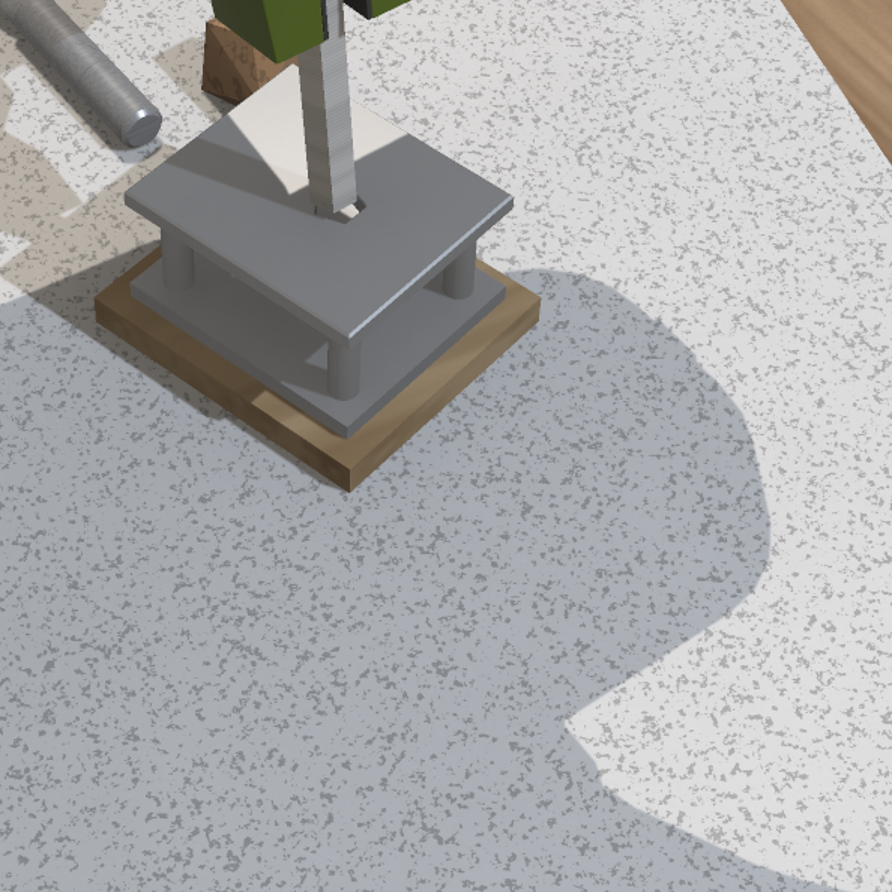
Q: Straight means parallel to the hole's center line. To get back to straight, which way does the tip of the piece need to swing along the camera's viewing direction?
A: Away from the camera
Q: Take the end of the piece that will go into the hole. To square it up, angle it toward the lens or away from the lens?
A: Away from the lens
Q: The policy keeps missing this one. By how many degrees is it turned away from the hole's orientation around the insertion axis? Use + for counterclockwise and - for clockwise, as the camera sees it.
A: -13°
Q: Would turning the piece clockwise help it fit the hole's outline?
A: No.
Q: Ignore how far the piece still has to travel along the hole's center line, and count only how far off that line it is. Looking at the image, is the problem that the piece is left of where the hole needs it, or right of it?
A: It's left of it.
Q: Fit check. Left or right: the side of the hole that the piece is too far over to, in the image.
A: Left
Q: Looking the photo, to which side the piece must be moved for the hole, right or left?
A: Right
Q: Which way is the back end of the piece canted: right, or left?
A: It's canted left.
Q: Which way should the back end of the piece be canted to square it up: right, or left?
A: It should be canted right.
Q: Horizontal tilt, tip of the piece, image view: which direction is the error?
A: Right
